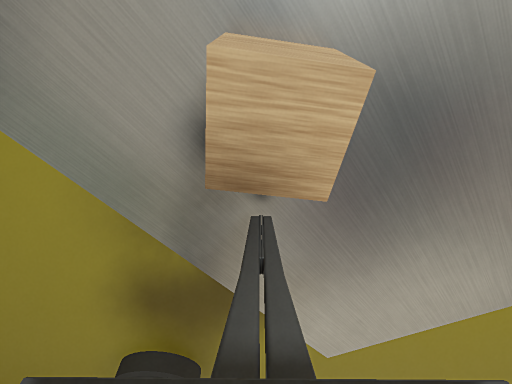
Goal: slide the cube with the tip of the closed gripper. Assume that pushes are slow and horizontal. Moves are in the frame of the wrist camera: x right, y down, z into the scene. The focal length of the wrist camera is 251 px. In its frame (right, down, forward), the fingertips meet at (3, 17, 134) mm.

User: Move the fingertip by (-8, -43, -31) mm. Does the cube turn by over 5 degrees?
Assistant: Yes.

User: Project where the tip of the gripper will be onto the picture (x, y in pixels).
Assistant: (243, 127)

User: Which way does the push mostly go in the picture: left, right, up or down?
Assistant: up

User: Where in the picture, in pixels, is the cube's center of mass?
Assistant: (274, 113)

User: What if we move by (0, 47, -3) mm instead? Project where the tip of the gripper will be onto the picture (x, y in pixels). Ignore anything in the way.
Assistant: (261, 314)

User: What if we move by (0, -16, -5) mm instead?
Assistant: (261, 193)

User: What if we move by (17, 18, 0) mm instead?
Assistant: (292, 257)

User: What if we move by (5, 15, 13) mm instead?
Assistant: (268, 246)

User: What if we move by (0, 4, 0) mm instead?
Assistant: (261, 230)
